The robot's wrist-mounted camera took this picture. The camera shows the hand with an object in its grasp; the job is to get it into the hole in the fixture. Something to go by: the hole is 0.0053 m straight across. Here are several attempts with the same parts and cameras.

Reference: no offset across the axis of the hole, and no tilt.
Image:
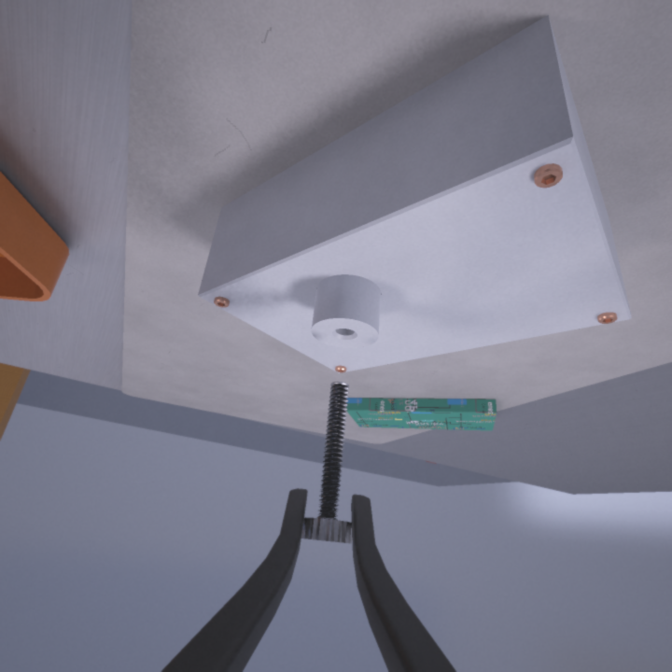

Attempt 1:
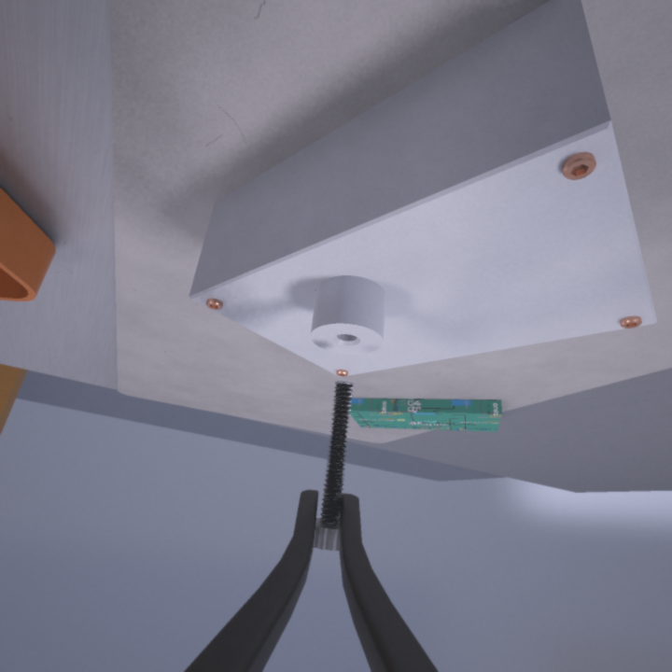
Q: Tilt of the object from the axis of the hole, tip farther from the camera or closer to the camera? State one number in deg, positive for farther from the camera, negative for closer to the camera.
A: -12
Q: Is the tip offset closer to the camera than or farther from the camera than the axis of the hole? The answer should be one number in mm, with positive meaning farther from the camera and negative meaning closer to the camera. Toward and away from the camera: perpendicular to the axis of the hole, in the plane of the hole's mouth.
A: 1.8
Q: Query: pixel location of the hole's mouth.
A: (346, 340)

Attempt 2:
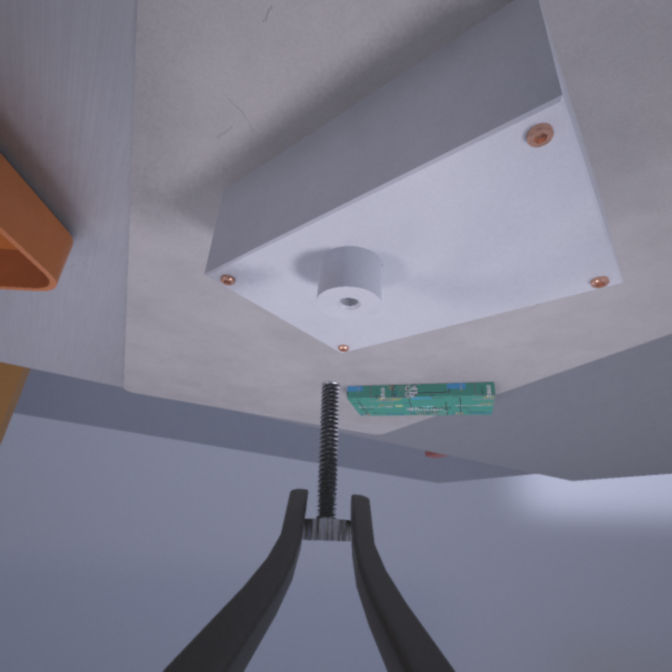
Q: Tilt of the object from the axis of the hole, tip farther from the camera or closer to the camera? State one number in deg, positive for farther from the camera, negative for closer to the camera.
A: 0
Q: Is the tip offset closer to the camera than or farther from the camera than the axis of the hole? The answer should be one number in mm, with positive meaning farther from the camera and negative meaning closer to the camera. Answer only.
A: -0.2
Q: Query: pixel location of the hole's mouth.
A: (348, 304)

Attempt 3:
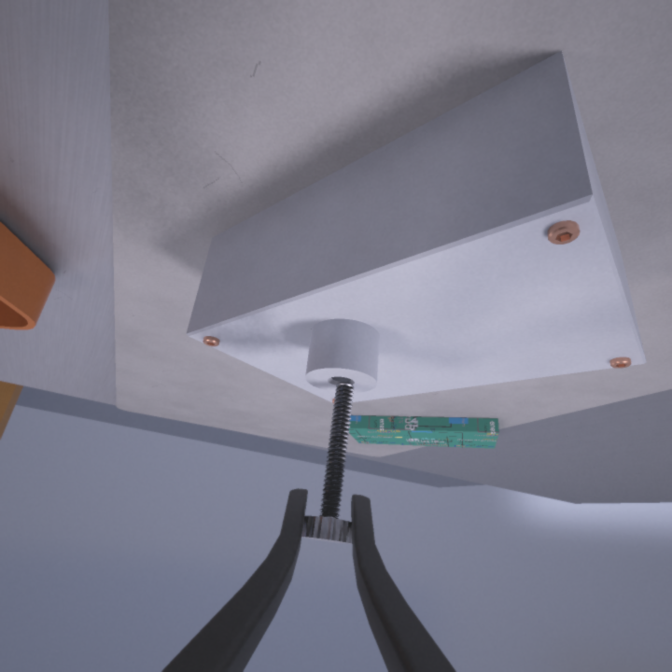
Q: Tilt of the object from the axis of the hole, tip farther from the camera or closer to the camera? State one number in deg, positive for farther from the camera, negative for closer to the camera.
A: 2
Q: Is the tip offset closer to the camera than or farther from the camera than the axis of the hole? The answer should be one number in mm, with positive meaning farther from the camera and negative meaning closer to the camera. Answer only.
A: 2.4
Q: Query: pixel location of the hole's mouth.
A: (341, 381)

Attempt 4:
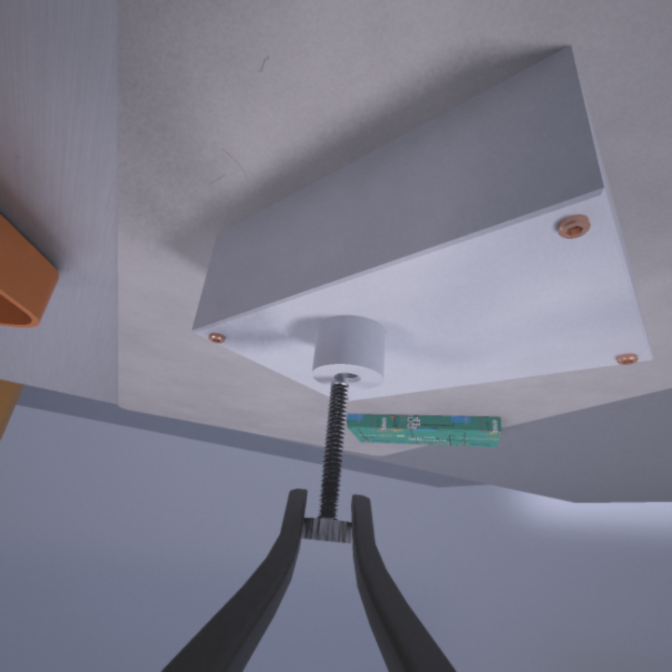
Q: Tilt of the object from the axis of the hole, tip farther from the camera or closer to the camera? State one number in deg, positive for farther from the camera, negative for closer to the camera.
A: 0
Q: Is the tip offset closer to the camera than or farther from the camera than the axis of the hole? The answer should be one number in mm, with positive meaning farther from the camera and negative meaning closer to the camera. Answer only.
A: 2.0
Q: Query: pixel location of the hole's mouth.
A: (347, 377)

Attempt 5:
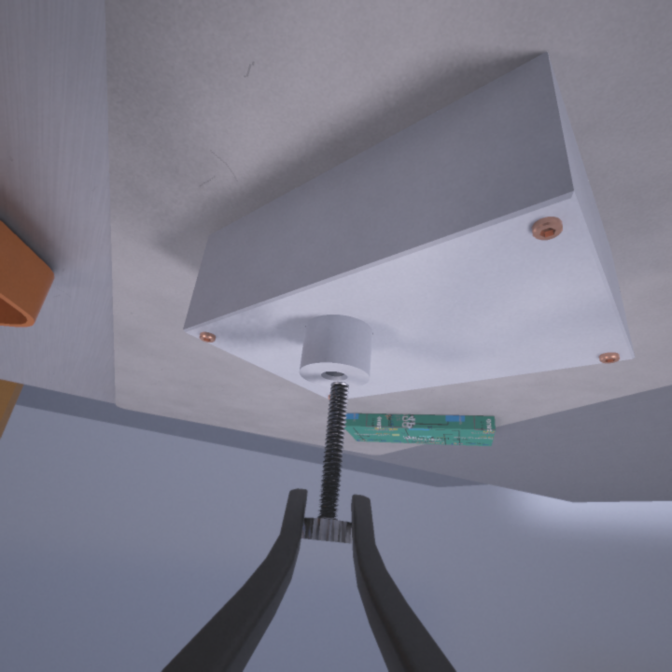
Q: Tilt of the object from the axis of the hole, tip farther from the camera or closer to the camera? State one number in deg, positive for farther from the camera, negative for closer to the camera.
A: 0
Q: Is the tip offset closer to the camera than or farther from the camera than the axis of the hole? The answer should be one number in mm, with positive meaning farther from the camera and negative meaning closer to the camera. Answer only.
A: 0.1
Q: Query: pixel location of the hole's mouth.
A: (334, 376)

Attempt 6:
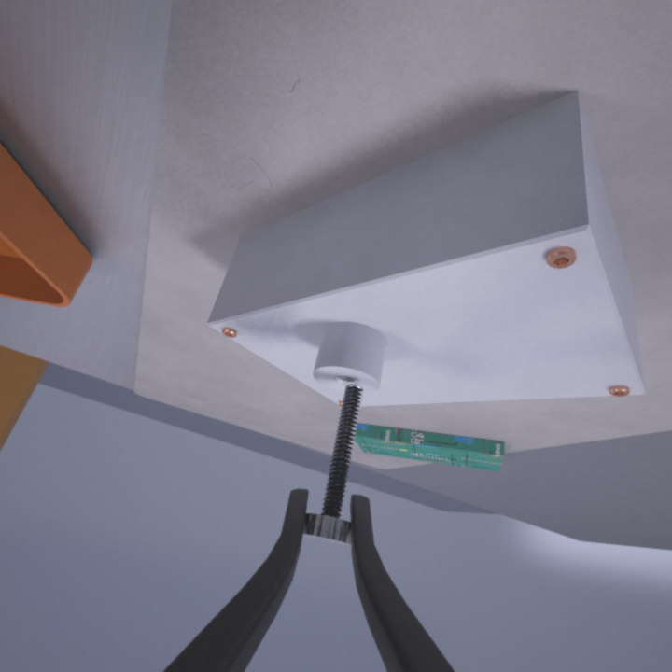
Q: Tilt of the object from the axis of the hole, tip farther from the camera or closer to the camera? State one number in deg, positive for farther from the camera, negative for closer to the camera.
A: 2
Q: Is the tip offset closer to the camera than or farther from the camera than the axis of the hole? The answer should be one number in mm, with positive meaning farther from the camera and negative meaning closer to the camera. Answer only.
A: -2.9
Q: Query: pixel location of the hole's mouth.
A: (346, 380)
